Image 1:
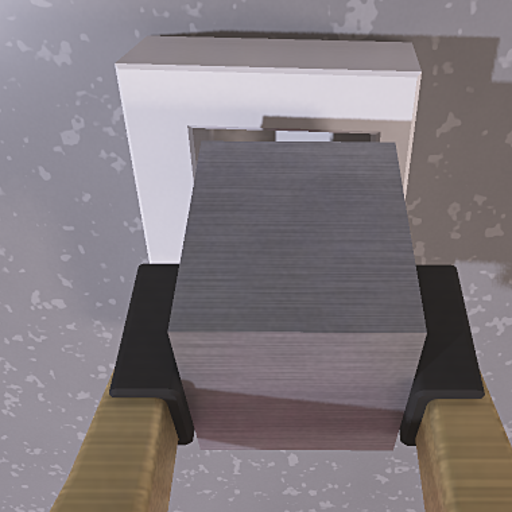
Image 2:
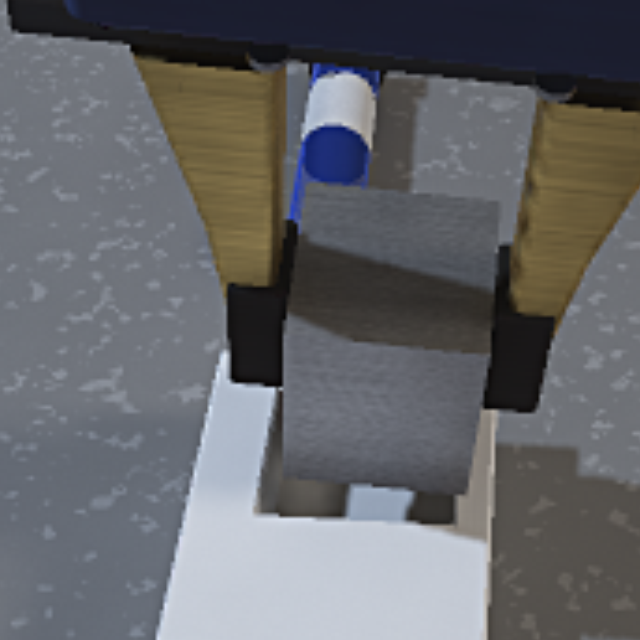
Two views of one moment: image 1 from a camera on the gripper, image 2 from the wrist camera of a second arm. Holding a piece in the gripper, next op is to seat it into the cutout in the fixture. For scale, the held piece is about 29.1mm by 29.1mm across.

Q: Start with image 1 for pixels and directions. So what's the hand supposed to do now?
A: Tilt the piece's rear end 6° left and 13° toward the camera, pivoting on its leading end. Shift the piece 2.4 mm left and 3.7 mm away from the camera. Then guide it straight in.
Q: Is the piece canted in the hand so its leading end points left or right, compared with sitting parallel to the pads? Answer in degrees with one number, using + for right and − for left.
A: 0
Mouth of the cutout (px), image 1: [284, 216]
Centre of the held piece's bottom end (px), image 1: [297, 215]
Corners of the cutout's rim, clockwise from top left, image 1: [191, 129], [376, 135], [362, 289], [207, 282]
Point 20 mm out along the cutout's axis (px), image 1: [272, 276]
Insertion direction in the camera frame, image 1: [0.07, -0.62, 0.78]
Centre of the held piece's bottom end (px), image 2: [382, 411]
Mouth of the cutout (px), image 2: [362, 452]
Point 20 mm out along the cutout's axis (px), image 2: [362, 355]
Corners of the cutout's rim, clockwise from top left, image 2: [279, 387], [461, 396], [452, 522], [257, 512]
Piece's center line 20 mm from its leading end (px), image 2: [389, 335]
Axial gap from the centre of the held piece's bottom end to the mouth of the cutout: 6.0 mm
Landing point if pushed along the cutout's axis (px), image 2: [382, 440]
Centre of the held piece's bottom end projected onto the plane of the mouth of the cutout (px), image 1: [300, 199]
